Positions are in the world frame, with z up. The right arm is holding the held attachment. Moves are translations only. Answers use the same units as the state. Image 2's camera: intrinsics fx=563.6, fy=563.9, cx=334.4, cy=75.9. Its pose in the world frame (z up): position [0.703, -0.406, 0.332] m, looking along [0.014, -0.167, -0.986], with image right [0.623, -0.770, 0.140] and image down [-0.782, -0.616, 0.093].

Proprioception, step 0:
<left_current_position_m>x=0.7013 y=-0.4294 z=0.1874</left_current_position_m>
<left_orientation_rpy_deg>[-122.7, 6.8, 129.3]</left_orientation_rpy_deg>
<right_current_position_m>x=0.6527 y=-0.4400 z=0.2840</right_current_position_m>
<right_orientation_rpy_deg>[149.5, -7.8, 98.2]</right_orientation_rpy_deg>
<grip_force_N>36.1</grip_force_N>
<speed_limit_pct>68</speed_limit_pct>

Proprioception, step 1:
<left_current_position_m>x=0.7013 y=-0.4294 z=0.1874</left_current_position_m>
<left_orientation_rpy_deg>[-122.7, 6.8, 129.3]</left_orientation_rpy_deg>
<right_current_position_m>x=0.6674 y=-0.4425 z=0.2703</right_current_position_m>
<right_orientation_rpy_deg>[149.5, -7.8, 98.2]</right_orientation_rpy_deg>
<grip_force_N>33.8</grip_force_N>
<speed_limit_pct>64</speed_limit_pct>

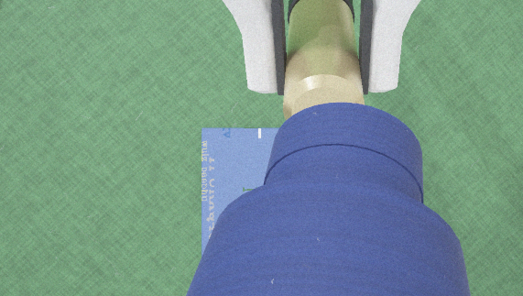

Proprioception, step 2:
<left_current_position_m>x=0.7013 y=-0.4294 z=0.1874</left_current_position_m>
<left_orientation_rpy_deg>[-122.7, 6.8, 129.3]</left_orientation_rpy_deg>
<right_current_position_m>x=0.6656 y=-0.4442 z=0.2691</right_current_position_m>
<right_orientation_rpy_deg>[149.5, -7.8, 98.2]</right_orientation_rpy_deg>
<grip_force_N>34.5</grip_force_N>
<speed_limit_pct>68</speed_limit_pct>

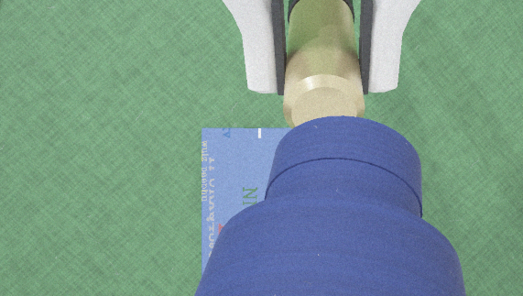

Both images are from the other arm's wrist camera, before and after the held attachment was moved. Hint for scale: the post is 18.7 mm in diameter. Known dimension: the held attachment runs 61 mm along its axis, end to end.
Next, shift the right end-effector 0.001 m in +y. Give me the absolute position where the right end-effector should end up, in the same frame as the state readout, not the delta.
x=0.6656 y=-0.4432 z=0.2691
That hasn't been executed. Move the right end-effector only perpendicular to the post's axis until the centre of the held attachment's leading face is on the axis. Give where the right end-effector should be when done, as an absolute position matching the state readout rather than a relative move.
x=0.6595 y=-0.4447 z=0.2662
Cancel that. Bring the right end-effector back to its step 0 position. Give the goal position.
x=0.6527 y=-0.4400 z=0.2840
